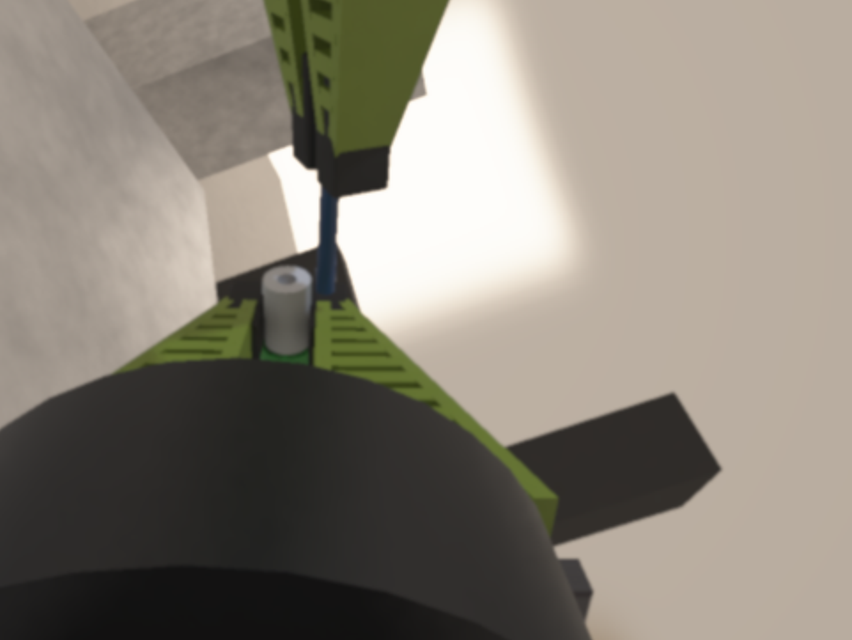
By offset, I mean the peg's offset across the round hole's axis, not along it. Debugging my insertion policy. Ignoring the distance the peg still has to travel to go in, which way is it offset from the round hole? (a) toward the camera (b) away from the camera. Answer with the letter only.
a
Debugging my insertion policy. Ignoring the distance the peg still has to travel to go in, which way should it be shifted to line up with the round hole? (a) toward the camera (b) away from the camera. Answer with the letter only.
b
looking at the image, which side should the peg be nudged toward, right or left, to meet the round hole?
left
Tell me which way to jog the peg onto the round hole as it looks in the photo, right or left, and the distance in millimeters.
Left, 9 millimeters
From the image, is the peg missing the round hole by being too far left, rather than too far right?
No
